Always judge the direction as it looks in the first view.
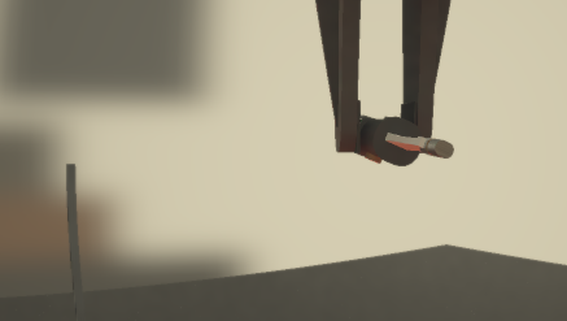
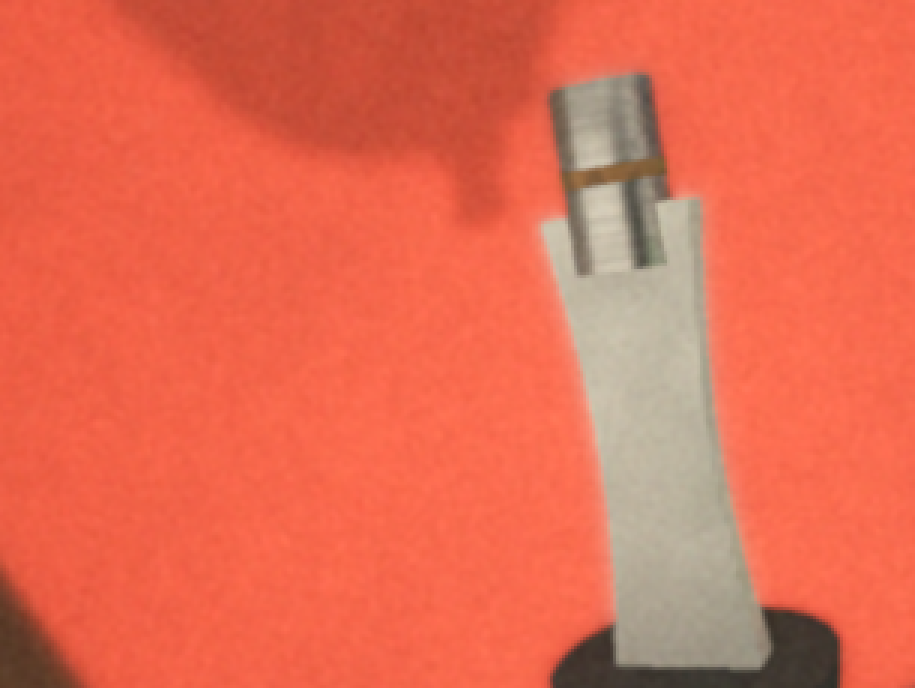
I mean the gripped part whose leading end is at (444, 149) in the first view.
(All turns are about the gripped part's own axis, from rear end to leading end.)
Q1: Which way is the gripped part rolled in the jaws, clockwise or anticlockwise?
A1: clockwise
